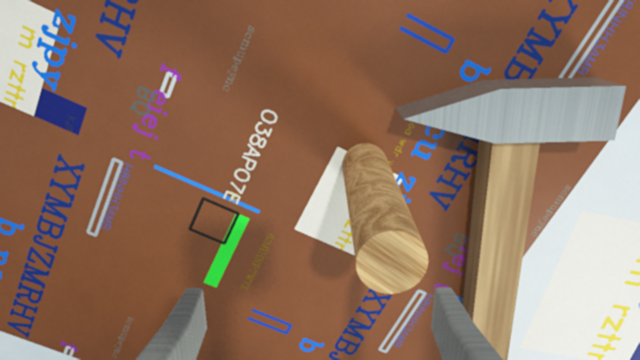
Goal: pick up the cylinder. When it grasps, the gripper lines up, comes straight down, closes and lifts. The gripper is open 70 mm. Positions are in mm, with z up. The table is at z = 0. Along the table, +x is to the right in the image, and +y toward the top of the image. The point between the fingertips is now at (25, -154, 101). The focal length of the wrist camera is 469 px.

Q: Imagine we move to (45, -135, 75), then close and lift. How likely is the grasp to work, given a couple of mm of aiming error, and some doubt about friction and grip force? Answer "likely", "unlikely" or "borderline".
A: likely

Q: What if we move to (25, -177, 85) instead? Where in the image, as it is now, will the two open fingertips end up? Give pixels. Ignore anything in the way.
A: (221, 336) and (416, 335)

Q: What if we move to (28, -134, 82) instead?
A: (221, 223) and (433, 223)

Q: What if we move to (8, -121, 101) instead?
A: (135, 212) and (383, 211)

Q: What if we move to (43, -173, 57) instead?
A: (277, 281) and (447, 281)

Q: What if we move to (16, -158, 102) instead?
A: (176, 323) and (402, 323)

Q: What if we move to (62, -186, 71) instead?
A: (324, 331) and (502, 331)

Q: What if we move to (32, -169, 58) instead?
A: (251, 274) and (424, 274)
